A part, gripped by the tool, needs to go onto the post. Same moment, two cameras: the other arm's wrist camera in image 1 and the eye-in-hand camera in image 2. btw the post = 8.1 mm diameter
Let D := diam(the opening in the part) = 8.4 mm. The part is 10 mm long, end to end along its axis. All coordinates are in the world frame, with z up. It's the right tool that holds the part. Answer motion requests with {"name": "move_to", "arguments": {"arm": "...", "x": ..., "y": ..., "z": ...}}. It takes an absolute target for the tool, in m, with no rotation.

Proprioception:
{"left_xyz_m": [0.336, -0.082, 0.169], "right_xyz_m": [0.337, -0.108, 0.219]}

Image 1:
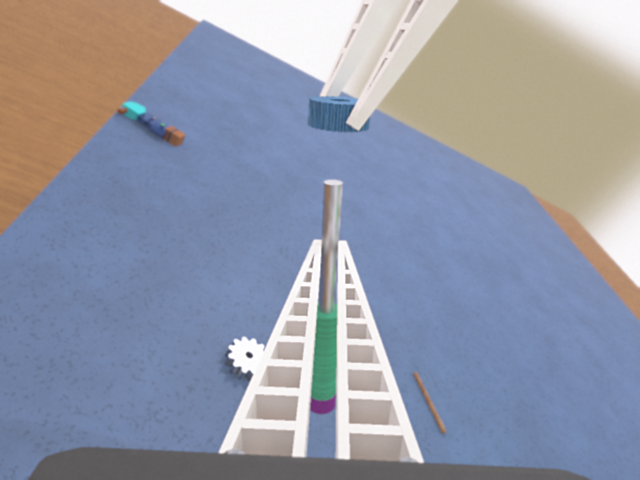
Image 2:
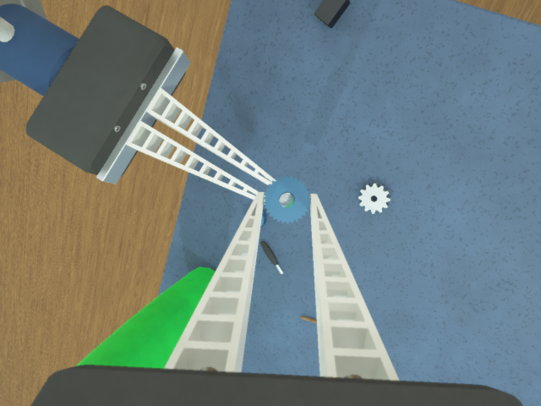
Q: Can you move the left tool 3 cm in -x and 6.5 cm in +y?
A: {"name": "move_to", "arguments": {"arm": "left", "x": 0.306, "y": -0.017, "z": 0.169}}
